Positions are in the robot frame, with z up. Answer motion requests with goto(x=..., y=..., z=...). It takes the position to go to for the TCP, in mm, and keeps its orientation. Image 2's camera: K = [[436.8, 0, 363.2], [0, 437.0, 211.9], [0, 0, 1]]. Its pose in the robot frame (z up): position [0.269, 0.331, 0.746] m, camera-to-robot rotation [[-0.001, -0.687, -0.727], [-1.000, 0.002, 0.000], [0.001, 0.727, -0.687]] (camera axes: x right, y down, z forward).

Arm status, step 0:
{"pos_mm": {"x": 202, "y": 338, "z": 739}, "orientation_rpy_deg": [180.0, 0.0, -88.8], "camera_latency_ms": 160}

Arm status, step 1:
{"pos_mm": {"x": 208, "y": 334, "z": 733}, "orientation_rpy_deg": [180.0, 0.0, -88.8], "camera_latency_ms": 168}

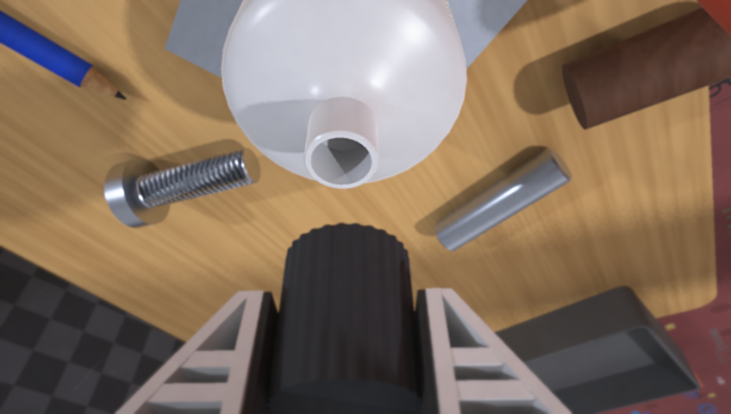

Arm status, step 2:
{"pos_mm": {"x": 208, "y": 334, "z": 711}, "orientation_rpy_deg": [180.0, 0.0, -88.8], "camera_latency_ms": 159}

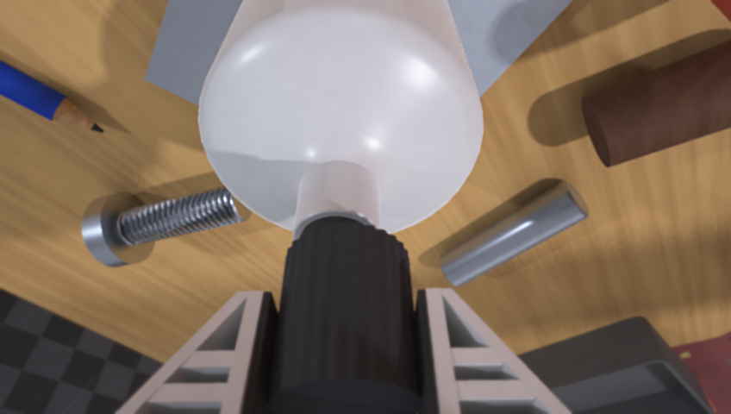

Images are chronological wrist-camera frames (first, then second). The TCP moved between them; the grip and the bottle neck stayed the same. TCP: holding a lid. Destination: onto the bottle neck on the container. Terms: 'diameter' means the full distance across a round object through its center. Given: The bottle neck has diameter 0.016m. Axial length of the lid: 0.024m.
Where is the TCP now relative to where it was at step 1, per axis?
{"x": 0, "y": 0, "z": -22}
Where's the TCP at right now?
{"x": 208, "y": 334, "z": 711}
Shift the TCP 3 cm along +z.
goto(x=208, y=334, z=741)
